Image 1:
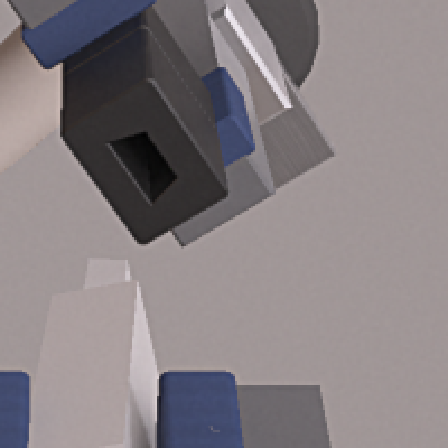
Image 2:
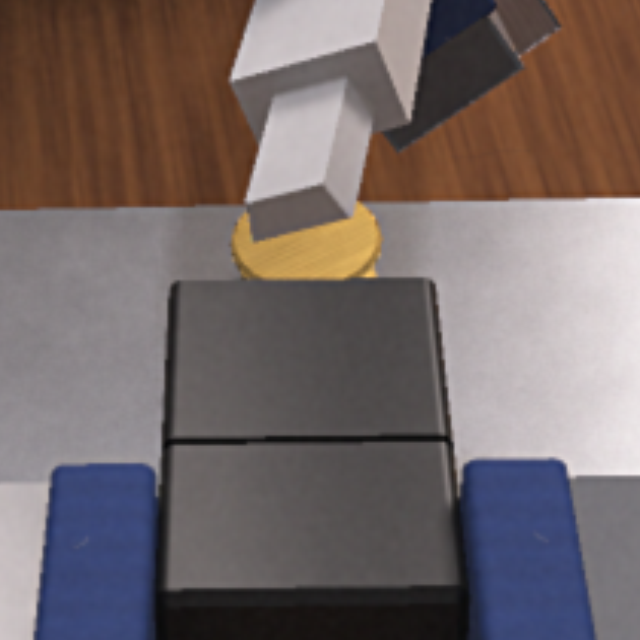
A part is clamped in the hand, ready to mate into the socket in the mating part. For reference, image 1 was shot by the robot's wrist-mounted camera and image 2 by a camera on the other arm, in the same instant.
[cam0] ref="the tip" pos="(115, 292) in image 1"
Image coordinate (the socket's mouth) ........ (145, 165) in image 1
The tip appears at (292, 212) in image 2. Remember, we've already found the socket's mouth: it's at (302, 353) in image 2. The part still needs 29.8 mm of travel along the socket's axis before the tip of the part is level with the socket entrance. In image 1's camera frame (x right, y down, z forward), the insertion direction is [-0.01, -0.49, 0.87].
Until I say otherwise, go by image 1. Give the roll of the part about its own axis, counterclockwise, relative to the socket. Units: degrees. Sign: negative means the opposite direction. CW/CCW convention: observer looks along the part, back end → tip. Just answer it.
-21
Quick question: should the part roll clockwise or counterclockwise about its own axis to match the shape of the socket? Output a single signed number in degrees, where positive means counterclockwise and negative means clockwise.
21
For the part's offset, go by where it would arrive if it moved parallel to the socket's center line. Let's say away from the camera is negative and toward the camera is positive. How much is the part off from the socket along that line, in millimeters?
-3.2 mm
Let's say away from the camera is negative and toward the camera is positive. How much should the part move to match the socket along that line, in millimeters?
+3.2 mm
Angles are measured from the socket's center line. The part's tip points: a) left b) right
b
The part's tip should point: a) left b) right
a
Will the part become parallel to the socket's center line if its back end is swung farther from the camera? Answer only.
Yes
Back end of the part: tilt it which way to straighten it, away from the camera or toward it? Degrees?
Away from the camera, 8°
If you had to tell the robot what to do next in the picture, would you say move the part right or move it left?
I'd say move it right.
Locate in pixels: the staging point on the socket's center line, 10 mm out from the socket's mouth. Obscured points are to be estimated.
(148, 196)
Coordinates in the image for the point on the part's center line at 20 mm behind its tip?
(108, 354)
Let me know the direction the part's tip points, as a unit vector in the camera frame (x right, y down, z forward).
[0.05, -0.36, 0.93]
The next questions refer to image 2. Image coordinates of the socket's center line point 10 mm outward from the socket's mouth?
(300, 281)
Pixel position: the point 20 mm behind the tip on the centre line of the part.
(320, 97)
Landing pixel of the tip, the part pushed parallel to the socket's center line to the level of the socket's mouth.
(298, 412)
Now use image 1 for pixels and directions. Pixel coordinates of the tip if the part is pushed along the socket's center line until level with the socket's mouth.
(110, 189)
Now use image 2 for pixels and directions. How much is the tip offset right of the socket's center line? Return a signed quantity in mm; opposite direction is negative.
-0.5
